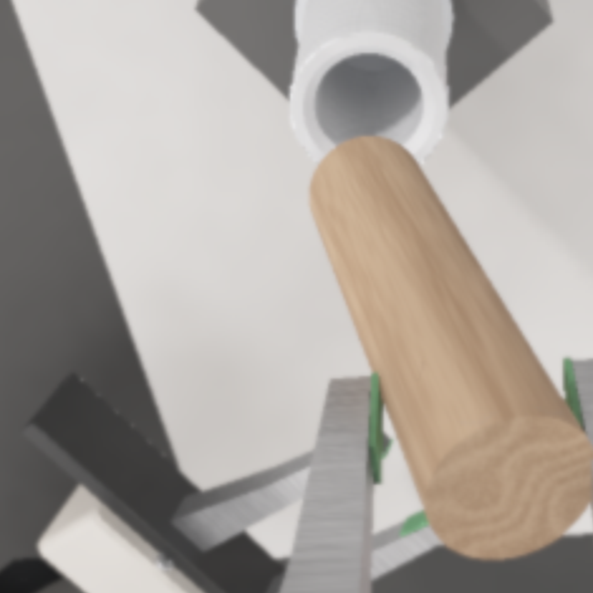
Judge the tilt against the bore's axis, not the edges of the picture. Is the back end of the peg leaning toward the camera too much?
Yes
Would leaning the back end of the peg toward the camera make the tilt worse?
Yes
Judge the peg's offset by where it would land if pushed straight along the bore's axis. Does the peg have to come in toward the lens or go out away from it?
in
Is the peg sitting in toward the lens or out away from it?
out
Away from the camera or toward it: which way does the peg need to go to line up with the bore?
toward
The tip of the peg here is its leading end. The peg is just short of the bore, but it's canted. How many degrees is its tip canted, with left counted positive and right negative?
+12°
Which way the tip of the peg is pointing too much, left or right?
It points too much to the left.
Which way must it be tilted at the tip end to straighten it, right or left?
right
